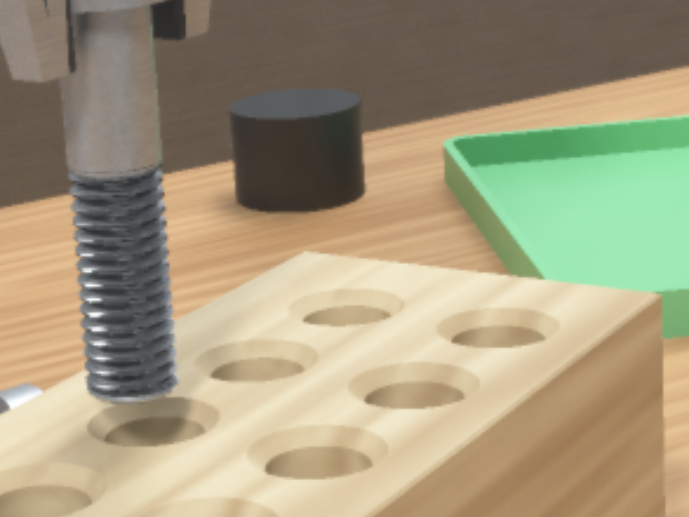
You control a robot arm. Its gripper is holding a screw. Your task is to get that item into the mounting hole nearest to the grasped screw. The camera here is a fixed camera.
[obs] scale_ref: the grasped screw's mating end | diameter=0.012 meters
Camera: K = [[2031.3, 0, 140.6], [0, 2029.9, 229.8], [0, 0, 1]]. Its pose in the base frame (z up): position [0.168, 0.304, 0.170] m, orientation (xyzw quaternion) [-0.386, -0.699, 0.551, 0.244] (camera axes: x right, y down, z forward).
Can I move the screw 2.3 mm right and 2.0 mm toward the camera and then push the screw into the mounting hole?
Yes. It's already straight, so go ahead.

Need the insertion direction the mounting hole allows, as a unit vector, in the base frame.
[0.00, 0.00, -1.00]

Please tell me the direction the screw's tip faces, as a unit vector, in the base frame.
[-0.01, -0.03, -1.00]

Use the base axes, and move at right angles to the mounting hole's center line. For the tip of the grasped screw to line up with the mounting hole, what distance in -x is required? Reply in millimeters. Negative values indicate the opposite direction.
-0.2

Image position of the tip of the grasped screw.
(132,388)

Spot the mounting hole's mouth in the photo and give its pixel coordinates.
(153,421)

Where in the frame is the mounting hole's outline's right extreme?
(204,416)

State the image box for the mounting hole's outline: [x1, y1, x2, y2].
[102, 402, 204, 440]

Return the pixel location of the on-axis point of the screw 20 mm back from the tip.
(120,238)

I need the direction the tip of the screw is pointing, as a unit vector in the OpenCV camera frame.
[0.07, 0.95, 0.30]

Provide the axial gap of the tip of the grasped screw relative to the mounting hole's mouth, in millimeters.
4.0

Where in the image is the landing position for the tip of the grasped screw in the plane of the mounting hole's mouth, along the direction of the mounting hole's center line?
(135,417)
